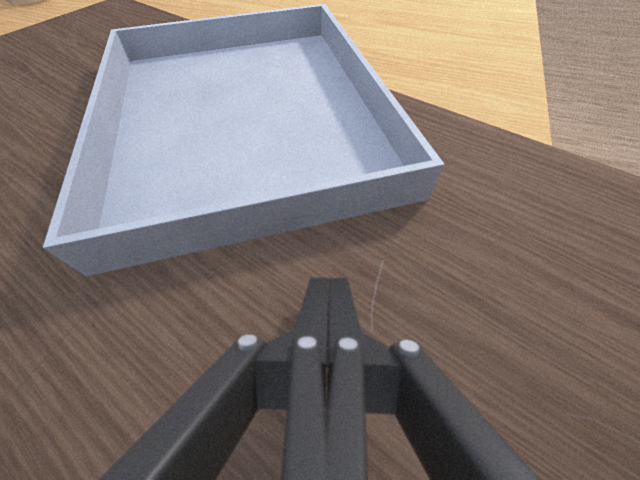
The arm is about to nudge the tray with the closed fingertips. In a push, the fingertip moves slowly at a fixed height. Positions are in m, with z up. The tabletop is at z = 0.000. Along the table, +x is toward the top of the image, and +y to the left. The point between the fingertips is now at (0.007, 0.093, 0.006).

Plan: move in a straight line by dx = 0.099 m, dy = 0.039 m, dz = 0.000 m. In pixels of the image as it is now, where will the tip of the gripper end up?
(261, 143)

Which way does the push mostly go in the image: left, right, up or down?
up

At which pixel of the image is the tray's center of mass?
(243, 107)

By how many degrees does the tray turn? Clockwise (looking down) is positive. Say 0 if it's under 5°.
0
